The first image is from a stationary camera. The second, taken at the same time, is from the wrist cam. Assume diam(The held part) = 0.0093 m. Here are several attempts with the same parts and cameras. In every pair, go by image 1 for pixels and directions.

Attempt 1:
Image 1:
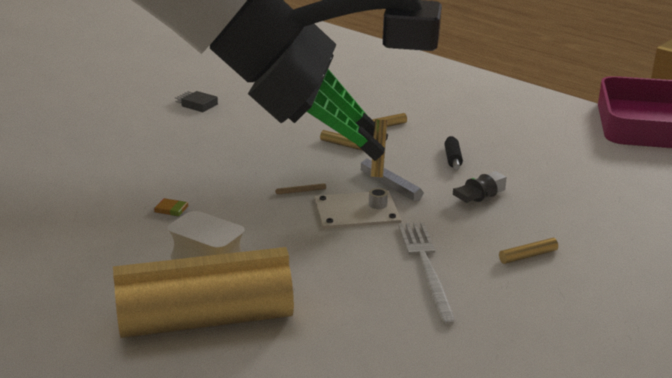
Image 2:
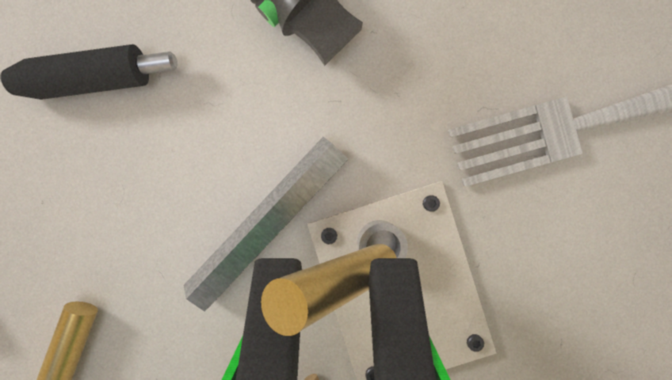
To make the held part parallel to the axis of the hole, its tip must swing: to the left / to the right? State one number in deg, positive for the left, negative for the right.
-2

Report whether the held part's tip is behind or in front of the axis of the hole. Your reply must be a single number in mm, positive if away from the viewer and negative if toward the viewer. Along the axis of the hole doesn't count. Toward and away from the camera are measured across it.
2.4
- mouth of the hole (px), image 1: [378, 192]
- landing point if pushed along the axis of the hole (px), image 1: [376, 190]

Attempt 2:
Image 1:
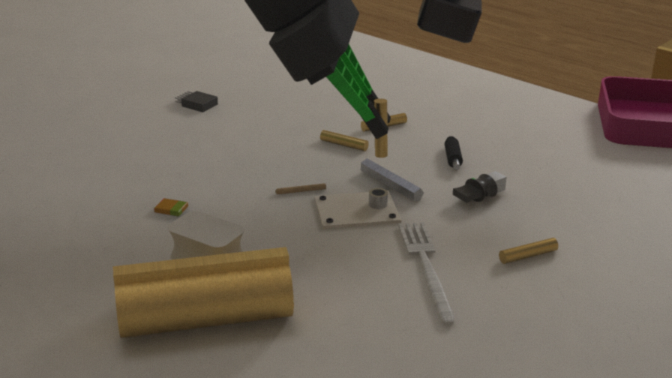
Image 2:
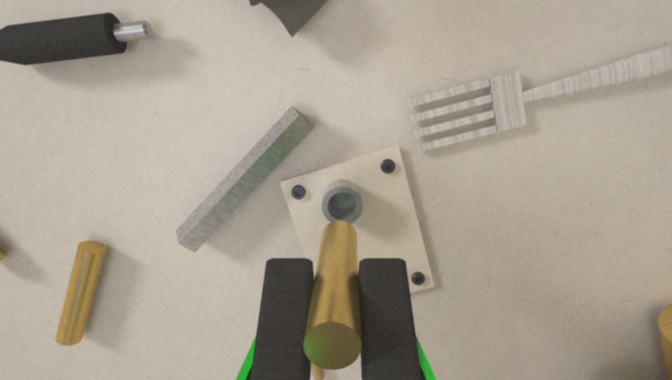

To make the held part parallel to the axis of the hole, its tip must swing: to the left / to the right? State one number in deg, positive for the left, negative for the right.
2

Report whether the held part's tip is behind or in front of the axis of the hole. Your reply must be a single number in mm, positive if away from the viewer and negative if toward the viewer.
1.1
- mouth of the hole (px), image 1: [378, 192]
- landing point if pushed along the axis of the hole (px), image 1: [380, 191]

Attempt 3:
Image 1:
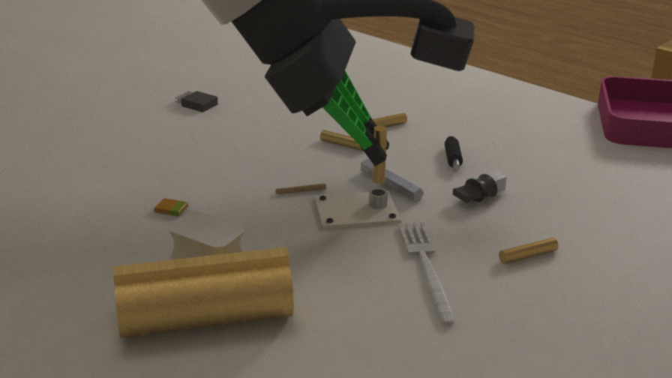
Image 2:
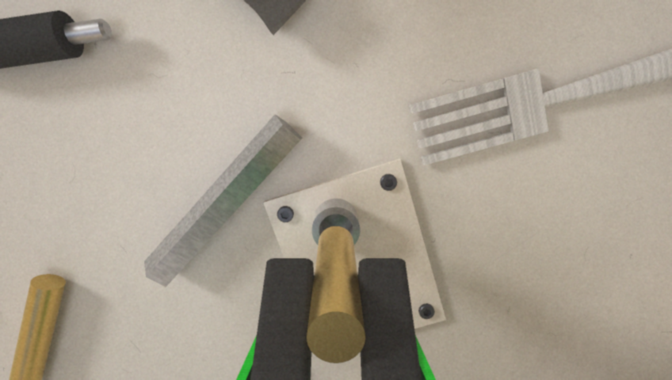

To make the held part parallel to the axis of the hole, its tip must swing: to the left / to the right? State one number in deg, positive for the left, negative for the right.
0

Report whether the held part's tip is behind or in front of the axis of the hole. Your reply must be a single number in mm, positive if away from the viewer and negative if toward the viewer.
0.0
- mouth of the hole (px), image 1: [378, 192]
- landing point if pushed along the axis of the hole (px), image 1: [378, 192]

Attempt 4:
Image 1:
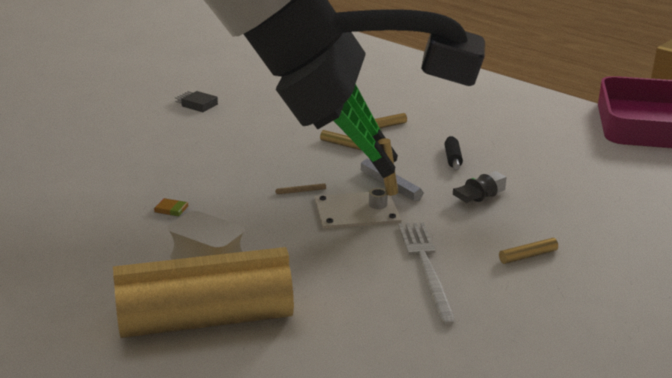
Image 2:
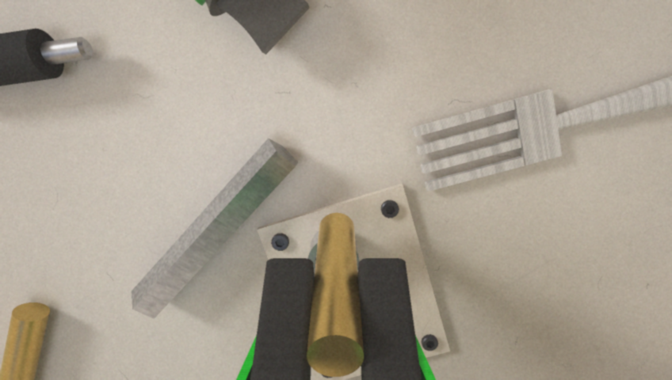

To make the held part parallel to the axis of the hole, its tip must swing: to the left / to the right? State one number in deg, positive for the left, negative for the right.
10

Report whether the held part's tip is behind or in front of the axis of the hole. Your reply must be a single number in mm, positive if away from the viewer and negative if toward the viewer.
-1.7
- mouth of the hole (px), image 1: [378, 192]
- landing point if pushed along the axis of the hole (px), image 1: [392, 194]

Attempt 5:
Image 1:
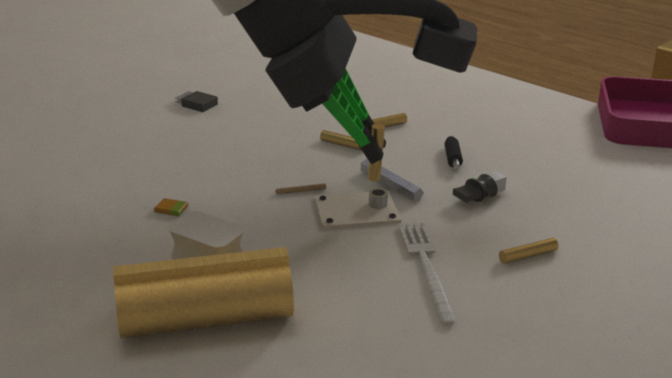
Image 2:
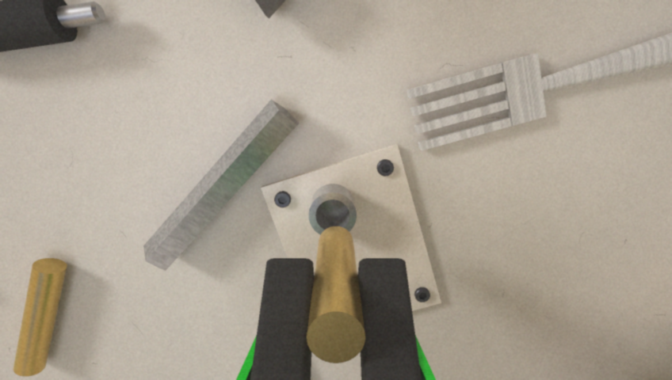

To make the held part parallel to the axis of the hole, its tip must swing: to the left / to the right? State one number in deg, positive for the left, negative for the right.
-3

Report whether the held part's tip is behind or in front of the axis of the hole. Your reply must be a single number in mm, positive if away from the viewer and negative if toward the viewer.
-0.7
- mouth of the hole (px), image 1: [378, 192]
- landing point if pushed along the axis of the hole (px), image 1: [373, 192]
